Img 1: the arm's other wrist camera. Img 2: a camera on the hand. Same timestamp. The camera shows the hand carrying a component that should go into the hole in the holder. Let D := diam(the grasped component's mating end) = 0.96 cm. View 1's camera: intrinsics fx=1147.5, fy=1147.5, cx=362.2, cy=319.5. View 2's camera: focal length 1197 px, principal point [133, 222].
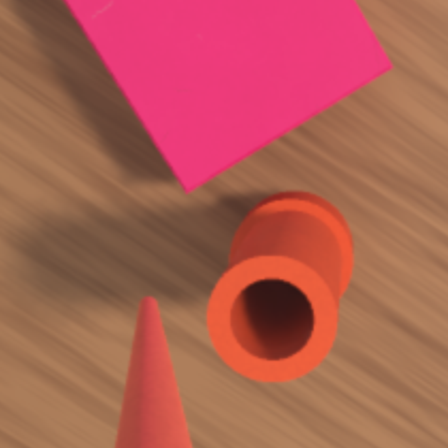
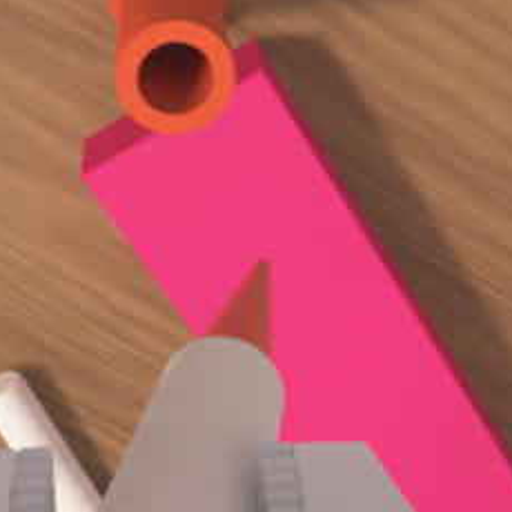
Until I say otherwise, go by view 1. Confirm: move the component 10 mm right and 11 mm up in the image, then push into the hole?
No. That move goes the wrong way. Tilt the component's rear end 10° left and 14° up in the image, pivoting on its tip. Move the component 10 mm right and 11 mm down in the image. Then slide it straight in.
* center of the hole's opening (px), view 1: [272, 319]
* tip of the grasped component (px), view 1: [148, 304]
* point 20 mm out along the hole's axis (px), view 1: [260, 355]
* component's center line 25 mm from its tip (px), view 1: [152, 427]
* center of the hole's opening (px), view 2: [175, 78]
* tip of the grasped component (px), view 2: [263, 265]
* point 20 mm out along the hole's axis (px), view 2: [179, 125]
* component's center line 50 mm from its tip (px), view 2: [219, 402]
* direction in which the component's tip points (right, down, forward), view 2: [0.18, -0.22, 0.96]
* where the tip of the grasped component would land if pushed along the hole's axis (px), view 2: [238, 143]
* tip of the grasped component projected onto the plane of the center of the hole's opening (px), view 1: [200, 242]
